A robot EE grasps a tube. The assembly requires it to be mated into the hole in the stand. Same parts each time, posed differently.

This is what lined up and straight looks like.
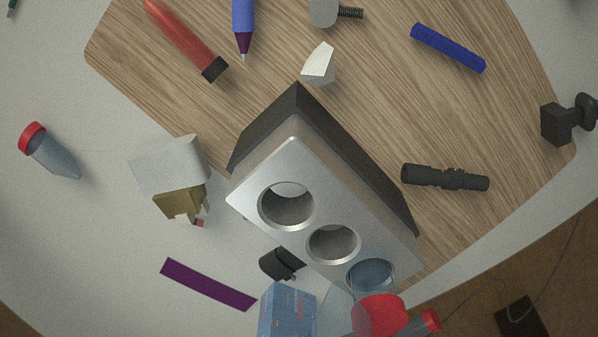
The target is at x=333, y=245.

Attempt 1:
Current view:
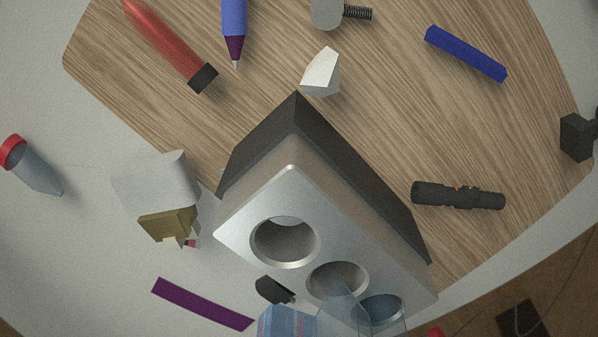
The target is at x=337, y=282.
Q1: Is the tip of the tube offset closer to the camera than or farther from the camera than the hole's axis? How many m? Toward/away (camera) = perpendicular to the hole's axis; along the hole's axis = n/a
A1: Farther, 0.001 m
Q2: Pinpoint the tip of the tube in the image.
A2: x=337, y=284
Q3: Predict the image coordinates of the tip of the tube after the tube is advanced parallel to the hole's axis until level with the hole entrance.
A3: x=337, y=283
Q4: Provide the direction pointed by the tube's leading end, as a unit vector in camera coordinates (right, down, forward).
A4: [0.00, -0.50, 0.87]

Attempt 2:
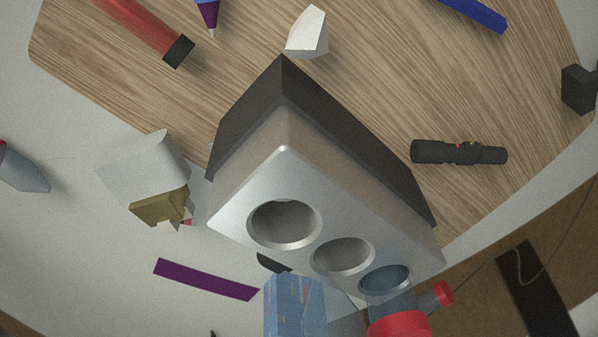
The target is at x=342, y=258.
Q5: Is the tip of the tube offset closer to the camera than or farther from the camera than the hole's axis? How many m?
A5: Farther, 0.002 m
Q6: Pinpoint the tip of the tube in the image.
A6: x=321, y=273
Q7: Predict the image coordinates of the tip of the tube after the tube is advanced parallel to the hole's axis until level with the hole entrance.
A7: x=320, y=264
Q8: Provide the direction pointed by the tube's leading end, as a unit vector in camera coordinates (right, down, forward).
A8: [-0.14, -0.67, 0.73]

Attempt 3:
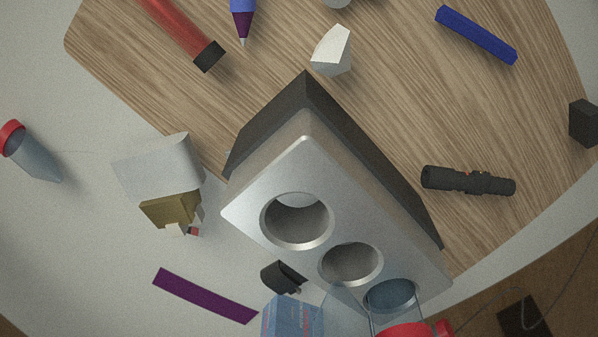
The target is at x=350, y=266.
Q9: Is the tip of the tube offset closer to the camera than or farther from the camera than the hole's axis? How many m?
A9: Farther, 0.012 m
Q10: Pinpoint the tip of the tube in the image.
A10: x=337, y=284
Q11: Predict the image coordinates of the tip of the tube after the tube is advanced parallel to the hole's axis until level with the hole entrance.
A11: x=337, y=284
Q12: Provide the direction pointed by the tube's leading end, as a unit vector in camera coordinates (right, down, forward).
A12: [0.00, -0.49, 0.87]

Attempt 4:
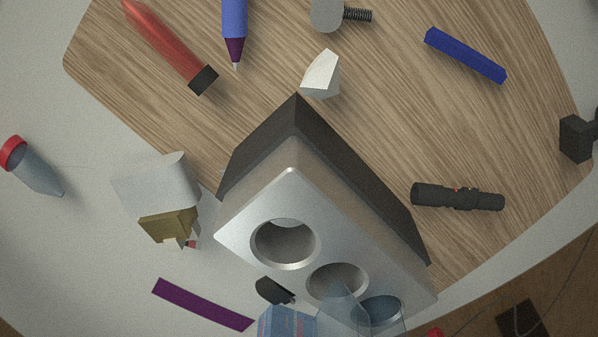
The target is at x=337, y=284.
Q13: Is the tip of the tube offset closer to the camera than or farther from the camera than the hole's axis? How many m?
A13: 0.000 m
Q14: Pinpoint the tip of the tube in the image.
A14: x=337, y=284
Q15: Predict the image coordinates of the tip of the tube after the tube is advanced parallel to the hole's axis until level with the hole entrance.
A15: x=337, y=283
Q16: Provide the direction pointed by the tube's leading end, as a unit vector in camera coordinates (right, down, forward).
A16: [0.00, -0.49, 0.87]

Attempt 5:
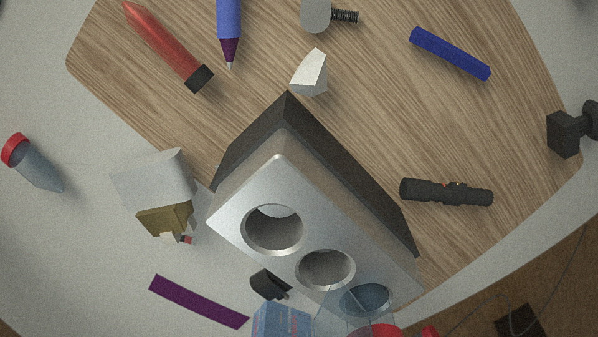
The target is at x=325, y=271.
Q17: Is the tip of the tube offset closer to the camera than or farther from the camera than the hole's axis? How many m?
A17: Farther, 0.001 m
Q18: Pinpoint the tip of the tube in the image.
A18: x=337, y=284
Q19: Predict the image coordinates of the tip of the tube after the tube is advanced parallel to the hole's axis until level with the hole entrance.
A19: x=336, y=271
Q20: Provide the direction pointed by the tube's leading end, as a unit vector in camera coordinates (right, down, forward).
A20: [0.00, -0.49, 0.87]

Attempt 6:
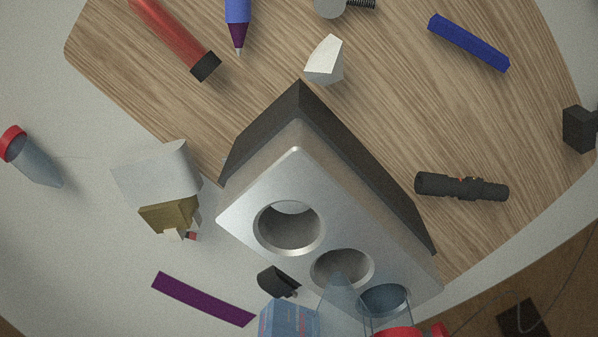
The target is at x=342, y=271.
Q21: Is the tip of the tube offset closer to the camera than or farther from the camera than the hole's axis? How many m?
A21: Closer, 0.001 m
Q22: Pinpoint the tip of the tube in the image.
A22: x=337, y=274
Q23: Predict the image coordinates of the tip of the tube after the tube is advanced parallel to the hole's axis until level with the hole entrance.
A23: x=337, y=271
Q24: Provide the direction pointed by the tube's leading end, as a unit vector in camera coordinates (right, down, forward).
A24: [-0.01, -0.64, 0.77]

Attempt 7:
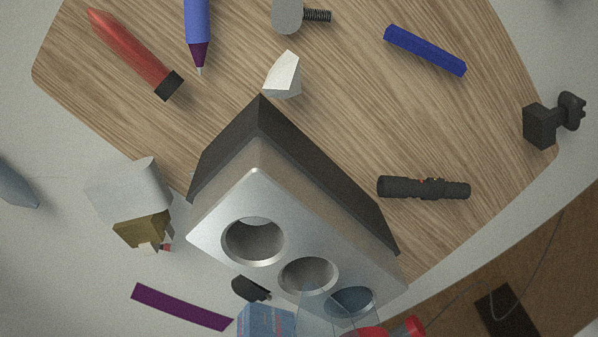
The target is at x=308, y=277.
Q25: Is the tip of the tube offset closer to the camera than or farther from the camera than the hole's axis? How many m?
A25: Closer, 0.004 m
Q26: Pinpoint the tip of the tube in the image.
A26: x=309, y=285
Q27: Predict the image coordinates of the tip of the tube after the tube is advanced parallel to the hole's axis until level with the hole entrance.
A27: x=307, y=273
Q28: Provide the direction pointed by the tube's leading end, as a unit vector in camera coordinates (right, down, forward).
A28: [-0.23, -0.50, 0.83]
